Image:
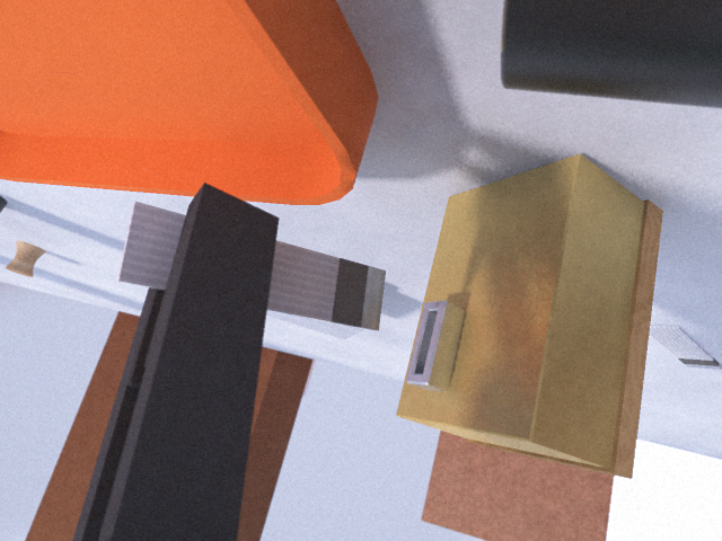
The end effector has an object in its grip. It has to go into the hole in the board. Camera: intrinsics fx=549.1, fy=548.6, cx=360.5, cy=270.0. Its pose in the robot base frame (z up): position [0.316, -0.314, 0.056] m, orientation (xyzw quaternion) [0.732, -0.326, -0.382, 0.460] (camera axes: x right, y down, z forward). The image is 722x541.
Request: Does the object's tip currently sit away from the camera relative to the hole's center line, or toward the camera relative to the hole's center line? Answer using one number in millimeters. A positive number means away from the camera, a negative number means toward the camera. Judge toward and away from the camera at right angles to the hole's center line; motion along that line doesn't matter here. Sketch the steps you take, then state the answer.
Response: Tip at (380, 300), hole at (425, 341)
Gap along the axis ≈ 11.5 mm
Pushed straight in, it lands at (429, 321)
Its miss has a component of 3.8 px away from the camera
Scale that way ≈ 3.26 px/mm
Offset = 3.8 / 3.26 = 1.2 mm
Final answer: 1.2
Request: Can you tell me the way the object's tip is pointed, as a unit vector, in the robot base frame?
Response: [-0.14, -0.97, -0.18]
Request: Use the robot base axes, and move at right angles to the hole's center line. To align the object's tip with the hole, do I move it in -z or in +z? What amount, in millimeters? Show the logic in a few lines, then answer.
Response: Move down in the image ≈ 3.6 mm, along [-0.26, 0.01, 0.96]
Move away from the camera ≈ -1.2 mm, along [-0.96, 0.05, -0.26]
z: 3.6 × 0.96 + -1.2 × -0.26 = 3.8 mm
Final answer: 3.8 mm +z
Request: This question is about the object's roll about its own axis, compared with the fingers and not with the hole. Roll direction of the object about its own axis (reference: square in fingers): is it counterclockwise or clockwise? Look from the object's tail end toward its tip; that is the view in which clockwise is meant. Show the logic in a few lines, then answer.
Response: Across its tip, its midline runs from (376, 330) to (383, 270)
Square in the fingers, that would run from (385, 327) to (375, 274)
So it's rolled about 26° clockwise
Final answer: Clockwise
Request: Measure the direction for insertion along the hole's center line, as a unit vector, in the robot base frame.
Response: [-0.05, -1.00, 0.00]
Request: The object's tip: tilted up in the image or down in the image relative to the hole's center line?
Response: Up
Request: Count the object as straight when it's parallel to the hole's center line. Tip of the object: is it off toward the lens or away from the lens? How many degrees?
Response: Away from the lens, 8°
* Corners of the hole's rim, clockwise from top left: (428, 310), (436, 309), (422, 373), (413, 372)
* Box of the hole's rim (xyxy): [413, 309, 436, 373]
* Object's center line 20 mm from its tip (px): (282, 277)
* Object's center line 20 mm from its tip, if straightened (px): (281, 257)
